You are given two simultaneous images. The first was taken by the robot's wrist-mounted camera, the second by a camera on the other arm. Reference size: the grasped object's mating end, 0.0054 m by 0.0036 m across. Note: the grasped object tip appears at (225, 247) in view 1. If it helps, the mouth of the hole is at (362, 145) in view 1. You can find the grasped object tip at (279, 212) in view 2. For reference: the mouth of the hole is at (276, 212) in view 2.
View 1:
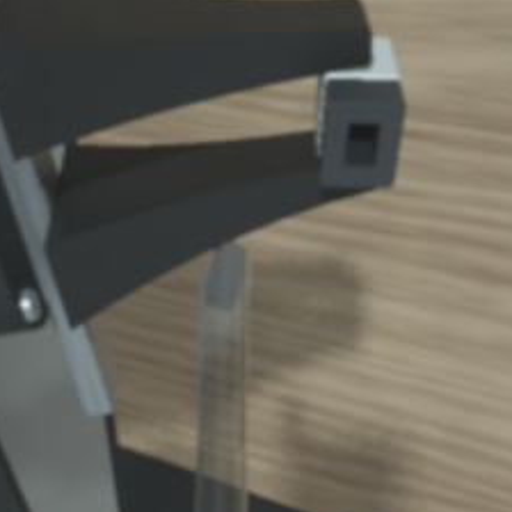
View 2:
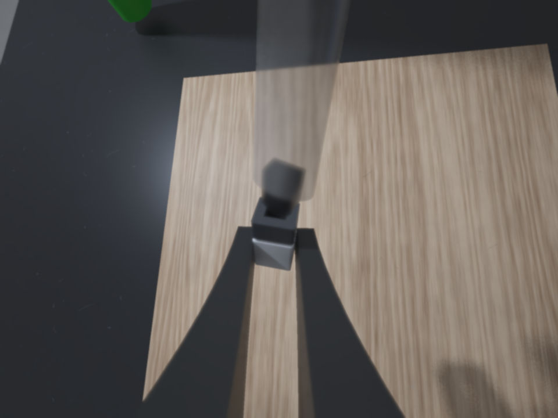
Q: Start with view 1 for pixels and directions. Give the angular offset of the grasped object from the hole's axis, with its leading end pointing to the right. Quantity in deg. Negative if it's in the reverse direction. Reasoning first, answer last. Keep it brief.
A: Leading end at (225, 247)
30 mm back along its center line: (222, 403)
If it were straight, that would be at (219, 393)
The difference has a component of 1.8 px to the right
At about 9.04 px/mm, that's 1.8 / 9.04 = 0.2 mm
Its back end leans asin(0.2 / 30) = 0° that way
Answer: 0

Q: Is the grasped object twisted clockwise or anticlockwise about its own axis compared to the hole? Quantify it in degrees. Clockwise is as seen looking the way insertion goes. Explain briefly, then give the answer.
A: Across its leading end, its midline runs from (219, 246) to (231, 249)
Matched to the hole, that would run from (219, 247) to (231, 247)
So it's rolled about 16° clockwise
Answer: Clockwise, 16 degrees

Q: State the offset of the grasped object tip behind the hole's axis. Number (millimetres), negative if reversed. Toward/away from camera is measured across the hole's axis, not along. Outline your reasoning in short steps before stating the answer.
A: View 1: leading end at (225, 247), hole at (362, 145)
View 2: leading end at (279, 212), hole at (276, 212)
Let g be the gap along the axis, d the offset away from view 1's camera, and s the offset to the right in view 1
s ≈ -19.2 mm
In view 1 it looks 8.4 mm out along the axis: 0.44 g + 0.89 d + 0.13 s = 8.4
In view 2 it looks -0.1 mm out along the axis: 0.67 g - 0.05 d + 0.74 s = -0.1
Solving: g = 21.2 mm, d = 1.8 mm
Answer: 1.8

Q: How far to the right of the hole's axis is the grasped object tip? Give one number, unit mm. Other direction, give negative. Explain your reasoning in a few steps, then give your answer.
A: Leading end at (225, 247), hole at (362, 145)
Gap along the axis ≈ 21.1 mm
Pushed straight in, it lands at (228, 170)
Its miss has a component of 134.4 px to the left
Scale that way ≈ 7.01 px/mm
Offset = 134.4 / 7.01 = 19.2 mm
Answer: -19.2

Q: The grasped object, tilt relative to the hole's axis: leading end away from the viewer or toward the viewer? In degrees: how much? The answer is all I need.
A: Toward, 3 degrees

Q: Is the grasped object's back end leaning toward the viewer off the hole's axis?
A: No

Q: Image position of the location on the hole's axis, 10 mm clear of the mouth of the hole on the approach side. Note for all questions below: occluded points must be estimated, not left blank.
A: (367, 179)

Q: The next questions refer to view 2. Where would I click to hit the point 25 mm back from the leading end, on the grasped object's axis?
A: (296, 50)

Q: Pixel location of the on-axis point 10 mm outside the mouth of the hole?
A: (276, 186)

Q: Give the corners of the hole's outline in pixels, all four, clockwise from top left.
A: (267, 205), (287, 208), (285, 219), (264, 215)

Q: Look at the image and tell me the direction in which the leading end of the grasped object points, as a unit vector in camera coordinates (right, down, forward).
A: [-0.07, 0.68, 0.73]

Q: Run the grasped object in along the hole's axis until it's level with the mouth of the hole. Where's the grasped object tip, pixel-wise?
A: (277, 271)

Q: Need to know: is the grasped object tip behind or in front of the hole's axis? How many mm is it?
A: In front, 19.3 mm
